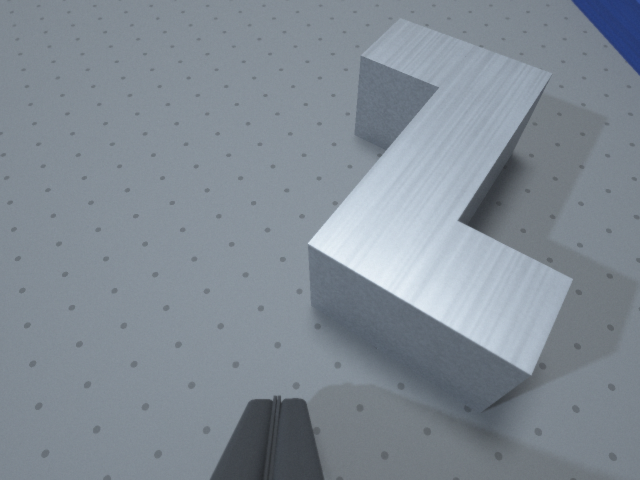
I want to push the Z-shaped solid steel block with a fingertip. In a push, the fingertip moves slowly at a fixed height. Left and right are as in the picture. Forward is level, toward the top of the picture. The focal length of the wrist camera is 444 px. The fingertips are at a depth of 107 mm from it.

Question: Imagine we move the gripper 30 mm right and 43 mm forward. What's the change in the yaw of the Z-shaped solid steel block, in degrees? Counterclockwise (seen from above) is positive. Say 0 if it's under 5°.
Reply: 0
